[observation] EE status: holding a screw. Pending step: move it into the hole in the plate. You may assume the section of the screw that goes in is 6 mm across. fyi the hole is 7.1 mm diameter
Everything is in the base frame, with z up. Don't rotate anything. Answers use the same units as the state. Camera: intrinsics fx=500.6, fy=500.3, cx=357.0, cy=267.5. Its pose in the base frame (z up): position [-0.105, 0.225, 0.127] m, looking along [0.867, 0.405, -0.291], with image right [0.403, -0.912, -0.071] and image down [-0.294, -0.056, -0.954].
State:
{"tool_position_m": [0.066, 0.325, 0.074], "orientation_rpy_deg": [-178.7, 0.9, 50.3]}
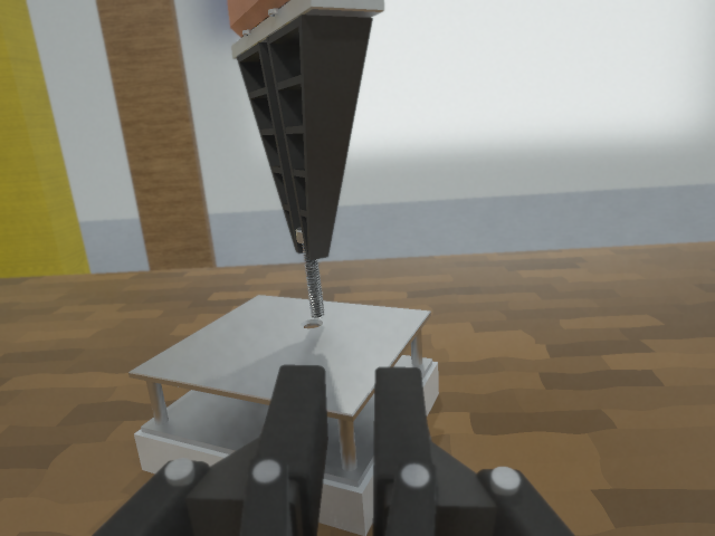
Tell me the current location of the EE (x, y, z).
[0.066, 0.325, 0.074]

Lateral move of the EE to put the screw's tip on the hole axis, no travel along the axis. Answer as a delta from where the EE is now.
[0.000, 0.004, 0.000]

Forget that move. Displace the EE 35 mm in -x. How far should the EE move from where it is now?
[-0.035, 0.000, 0.000]
